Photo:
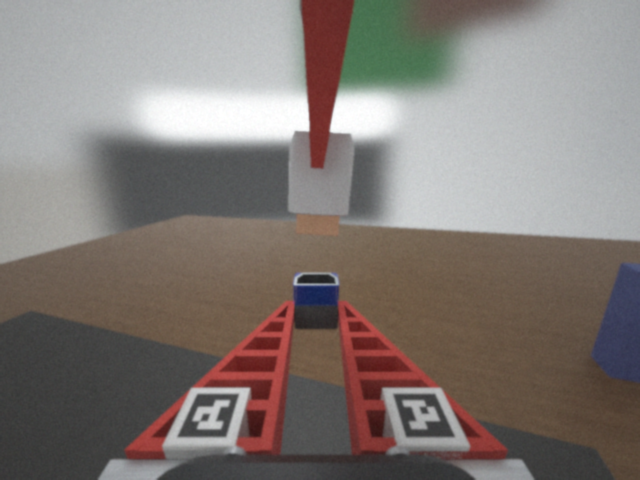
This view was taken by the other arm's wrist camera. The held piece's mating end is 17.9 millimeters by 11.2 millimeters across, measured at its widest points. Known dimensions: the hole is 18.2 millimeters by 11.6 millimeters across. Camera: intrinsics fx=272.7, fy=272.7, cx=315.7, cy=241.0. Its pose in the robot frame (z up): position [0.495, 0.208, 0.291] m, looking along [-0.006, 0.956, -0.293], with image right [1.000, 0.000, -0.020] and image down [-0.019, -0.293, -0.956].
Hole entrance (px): [316, 278]
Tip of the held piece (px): [317, 230]
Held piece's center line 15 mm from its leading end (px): [318, 197]
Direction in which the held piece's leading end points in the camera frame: [-0.05, 0.93, 0.37]
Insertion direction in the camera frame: [0.00, 0.96, 0.29]
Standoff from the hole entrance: 25 mm
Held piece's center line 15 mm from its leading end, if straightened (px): [317, 196]
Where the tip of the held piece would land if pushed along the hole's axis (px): [317, 281]

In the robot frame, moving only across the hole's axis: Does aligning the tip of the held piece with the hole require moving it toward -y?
No

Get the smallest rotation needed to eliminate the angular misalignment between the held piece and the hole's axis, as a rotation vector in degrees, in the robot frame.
[-5, -3, 0]

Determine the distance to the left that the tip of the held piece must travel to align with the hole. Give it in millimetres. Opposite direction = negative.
0

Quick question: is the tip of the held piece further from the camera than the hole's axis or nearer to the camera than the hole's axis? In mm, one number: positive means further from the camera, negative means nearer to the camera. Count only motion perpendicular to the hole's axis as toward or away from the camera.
-3

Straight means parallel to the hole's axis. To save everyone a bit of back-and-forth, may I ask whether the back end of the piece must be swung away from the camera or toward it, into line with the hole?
Away

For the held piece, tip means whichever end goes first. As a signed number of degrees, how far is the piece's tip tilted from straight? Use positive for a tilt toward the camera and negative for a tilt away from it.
-5°

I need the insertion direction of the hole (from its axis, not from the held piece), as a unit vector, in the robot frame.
[-0.02, 0.00, -1.00]
